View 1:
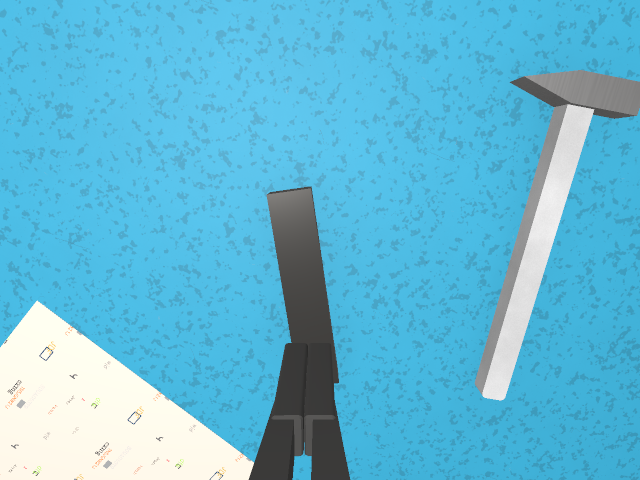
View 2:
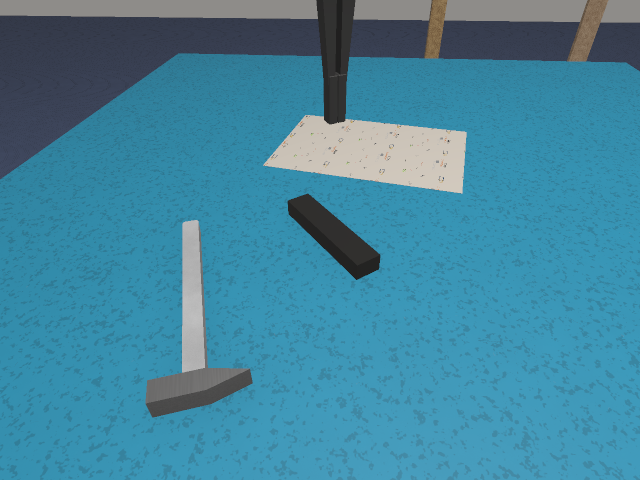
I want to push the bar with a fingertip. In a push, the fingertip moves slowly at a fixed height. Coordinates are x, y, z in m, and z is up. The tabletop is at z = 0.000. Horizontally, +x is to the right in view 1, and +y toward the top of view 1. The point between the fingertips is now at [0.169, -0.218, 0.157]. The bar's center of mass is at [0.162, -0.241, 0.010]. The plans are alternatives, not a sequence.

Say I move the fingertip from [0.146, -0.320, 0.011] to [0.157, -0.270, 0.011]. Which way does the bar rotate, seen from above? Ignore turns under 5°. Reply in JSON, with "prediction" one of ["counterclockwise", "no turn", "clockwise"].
{"prediction": "counterclockwise"}

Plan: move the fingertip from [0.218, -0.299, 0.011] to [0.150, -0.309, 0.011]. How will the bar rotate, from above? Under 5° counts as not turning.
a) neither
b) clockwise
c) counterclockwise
b

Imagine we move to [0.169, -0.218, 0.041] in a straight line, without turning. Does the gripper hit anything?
No.
